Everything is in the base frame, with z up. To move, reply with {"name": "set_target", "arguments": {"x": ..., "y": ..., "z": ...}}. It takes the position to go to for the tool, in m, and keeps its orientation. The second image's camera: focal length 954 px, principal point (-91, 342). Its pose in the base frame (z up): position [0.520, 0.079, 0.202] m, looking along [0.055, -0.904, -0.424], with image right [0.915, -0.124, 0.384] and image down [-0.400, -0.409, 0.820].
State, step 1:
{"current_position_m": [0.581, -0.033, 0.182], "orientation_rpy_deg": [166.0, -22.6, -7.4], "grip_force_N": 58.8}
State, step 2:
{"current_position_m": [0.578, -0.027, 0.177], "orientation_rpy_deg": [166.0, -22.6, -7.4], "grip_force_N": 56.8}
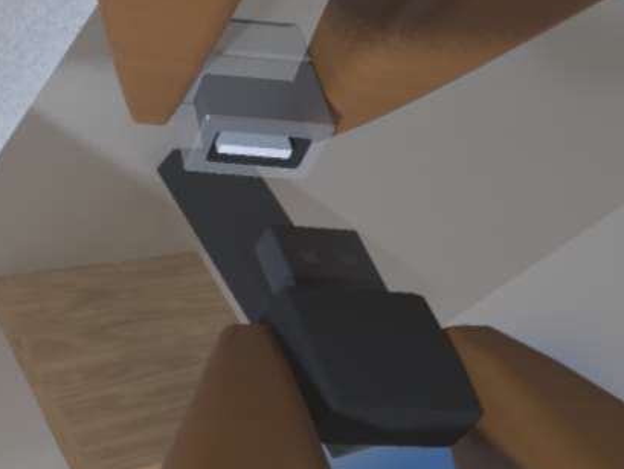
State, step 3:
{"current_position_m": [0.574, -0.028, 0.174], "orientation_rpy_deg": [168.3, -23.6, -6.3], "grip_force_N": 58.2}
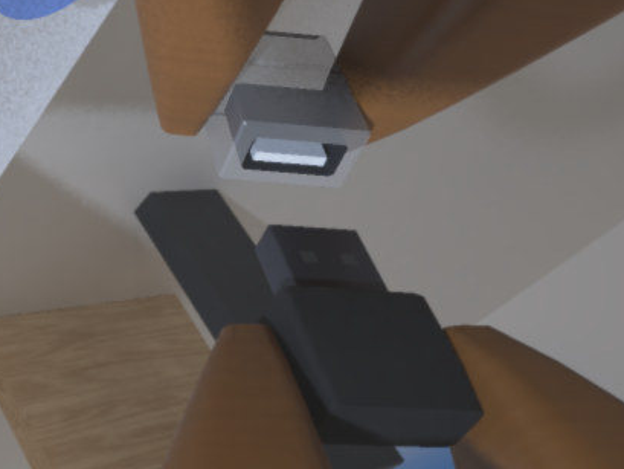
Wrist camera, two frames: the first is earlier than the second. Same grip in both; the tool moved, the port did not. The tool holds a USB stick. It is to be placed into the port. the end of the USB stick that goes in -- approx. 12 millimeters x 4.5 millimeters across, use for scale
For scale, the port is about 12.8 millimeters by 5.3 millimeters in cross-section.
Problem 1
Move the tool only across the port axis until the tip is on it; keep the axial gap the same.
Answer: {"name": "set_target", "arguments": {"x": 0.575, "y": -0.025, "z": 0.174}}
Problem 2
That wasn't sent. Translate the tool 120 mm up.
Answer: {"name": "set_target", "arguments": {"x": 0.574, "y": -0.028, "z": 0.294}}
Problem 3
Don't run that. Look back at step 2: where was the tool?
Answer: [0.578, -0.027, 0.177]
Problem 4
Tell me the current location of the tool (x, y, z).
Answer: [0.574, -0.028, 0.174]
